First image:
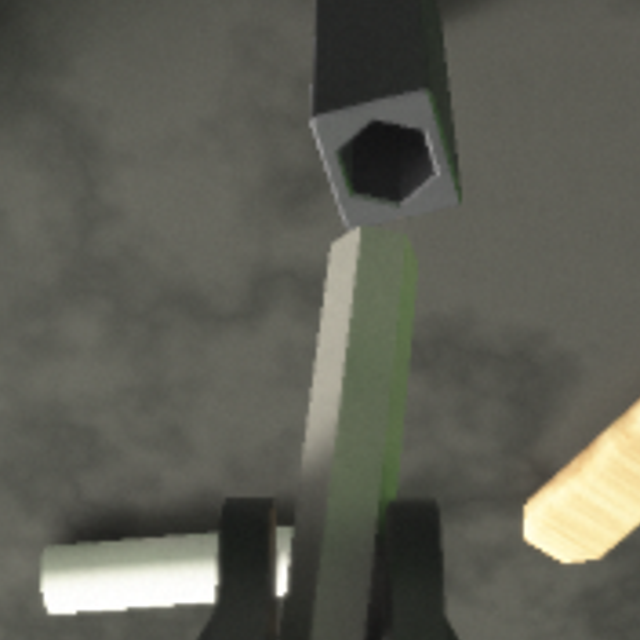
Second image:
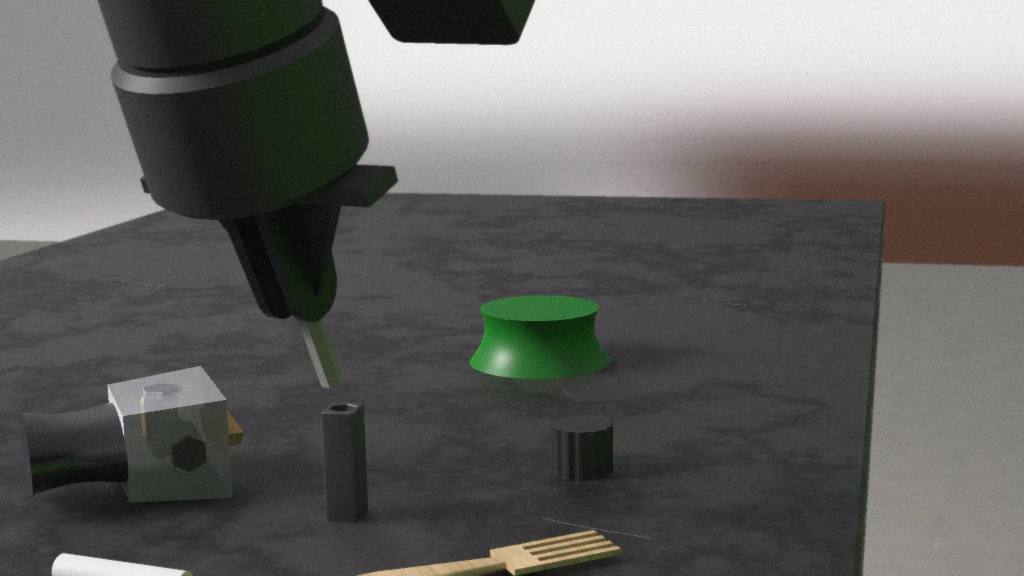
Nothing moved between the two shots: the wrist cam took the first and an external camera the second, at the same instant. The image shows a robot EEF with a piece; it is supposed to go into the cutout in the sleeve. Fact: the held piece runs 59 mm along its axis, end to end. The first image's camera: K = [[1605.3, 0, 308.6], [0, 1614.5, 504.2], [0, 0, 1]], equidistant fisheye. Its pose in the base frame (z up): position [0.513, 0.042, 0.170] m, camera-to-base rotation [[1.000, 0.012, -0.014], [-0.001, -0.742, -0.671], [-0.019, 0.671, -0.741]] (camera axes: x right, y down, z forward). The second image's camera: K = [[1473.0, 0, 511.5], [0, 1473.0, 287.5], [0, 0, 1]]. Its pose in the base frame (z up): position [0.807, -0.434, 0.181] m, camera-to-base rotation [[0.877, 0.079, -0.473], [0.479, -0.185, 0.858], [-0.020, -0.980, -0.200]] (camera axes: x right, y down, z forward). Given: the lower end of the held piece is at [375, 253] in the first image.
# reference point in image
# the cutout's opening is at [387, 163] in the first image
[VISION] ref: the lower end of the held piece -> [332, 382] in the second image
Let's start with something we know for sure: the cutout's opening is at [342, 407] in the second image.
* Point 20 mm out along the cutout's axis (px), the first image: [392, 285]
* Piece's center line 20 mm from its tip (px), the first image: [353, 443]
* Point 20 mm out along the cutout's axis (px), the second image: [340, 351]
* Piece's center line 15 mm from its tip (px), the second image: [319, 344]
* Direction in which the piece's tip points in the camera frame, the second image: [0.25, 0.88, 0.41]
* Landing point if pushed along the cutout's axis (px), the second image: [333, 409]
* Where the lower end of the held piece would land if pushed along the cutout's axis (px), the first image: [373, 196]
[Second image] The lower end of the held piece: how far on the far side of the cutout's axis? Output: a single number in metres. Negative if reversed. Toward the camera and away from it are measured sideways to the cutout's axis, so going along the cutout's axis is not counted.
-0.0022
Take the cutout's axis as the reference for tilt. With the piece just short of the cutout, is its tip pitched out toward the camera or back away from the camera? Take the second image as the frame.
Back away from the camera
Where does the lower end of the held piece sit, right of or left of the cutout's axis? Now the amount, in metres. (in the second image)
0.0031 m left
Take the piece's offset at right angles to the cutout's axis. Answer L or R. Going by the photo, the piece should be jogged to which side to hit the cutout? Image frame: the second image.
R
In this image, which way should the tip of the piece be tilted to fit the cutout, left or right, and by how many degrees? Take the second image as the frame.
Left, 15 degrees
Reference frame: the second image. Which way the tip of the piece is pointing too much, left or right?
It points too much to the right.
